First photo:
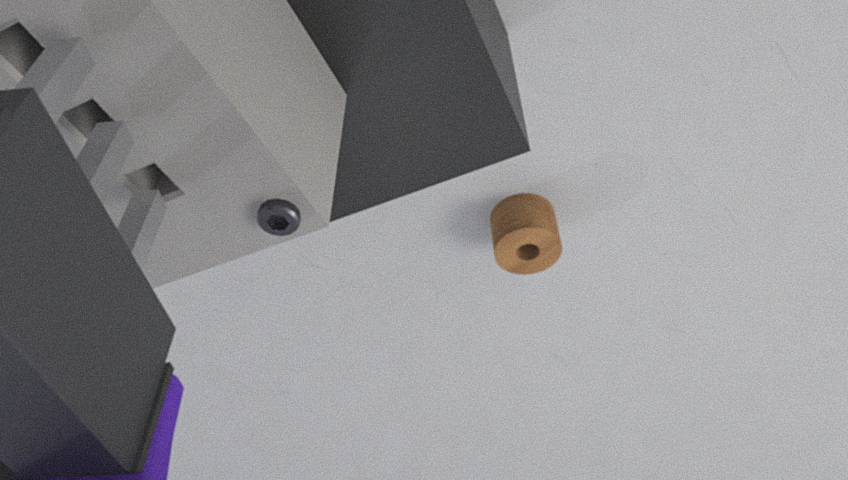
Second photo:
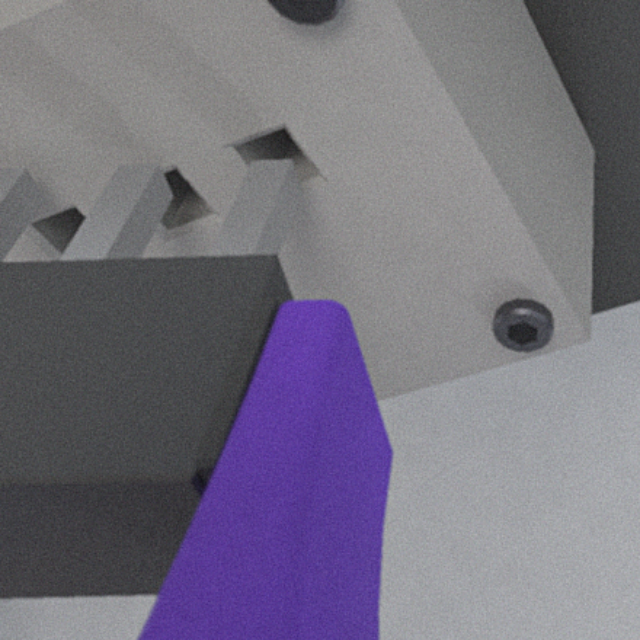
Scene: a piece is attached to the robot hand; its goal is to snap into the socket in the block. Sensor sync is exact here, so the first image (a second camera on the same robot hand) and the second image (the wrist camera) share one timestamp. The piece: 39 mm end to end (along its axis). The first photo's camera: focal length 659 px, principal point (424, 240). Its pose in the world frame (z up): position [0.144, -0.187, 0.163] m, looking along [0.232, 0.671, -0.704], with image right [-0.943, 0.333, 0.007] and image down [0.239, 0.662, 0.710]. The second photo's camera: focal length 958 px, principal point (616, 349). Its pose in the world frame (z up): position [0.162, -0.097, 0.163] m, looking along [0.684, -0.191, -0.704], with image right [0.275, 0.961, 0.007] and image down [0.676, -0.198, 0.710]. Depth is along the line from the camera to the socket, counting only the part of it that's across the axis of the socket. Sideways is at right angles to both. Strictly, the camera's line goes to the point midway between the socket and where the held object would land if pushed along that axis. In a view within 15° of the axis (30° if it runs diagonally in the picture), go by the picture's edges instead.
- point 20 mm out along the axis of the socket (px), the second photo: (90, 353)
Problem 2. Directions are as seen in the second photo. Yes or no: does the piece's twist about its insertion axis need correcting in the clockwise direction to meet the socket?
No
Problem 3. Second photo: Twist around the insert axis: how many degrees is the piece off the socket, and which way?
19°, clockwise
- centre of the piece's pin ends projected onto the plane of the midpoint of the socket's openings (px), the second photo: (154, 167)
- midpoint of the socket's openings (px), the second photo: (169, 204)
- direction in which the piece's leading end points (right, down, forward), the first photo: [-0.01, -0.71, 0.70]
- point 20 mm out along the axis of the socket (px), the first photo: (29, 226)
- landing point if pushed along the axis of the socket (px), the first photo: (121, 123)
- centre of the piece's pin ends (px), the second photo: (146, 180)
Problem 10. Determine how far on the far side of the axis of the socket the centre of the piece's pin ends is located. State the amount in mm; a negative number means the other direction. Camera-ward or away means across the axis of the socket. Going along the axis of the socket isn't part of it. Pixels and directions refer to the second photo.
-3.4
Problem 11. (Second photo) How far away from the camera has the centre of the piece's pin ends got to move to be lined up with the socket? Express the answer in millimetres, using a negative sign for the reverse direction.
3.4
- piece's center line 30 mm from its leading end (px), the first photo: (21, 308)
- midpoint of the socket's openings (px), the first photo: (90, 124)
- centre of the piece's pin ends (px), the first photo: (116, 132)
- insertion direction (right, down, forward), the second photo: [-0.01, -0.71, 0.70]
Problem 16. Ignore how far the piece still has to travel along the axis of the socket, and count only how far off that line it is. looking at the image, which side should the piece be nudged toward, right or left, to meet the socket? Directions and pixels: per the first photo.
left
